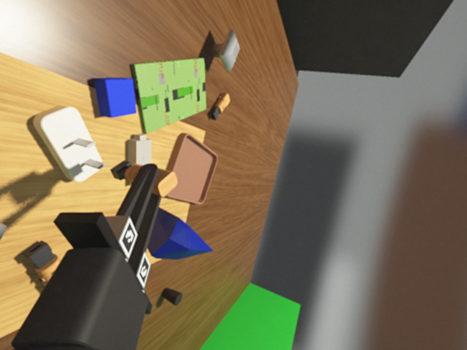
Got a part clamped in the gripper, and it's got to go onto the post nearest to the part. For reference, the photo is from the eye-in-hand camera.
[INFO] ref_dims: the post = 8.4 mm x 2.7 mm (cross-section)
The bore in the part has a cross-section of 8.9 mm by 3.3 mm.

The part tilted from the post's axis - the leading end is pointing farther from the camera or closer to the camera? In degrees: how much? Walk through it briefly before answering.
If it were straight, the part would be seen about 43° from end-on
It's seen about 39° from end-on
Its tail end leans 43 - 39 = 4° closer to the camera, so its leading end points farther from the camera
=> Farther, 4°

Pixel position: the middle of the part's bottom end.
(119, 169)

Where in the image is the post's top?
(101, 166)

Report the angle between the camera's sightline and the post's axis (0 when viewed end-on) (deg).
40°

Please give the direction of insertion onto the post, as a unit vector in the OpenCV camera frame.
[-0.90, -0.23, 0.36]

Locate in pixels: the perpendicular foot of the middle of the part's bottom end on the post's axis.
(116, 170)

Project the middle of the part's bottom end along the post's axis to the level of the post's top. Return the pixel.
(104, 164)
